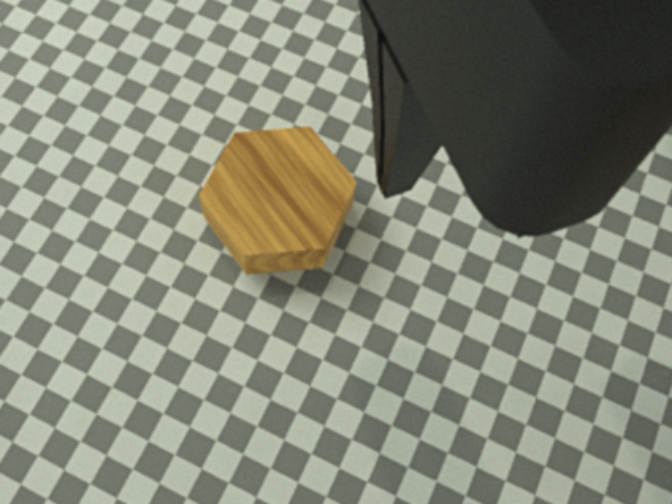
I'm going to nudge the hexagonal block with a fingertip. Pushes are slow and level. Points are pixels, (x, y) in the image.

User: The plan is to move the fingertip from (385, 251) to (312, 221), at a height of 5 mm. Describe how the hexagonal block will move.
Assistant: It slides along with almost no turn.
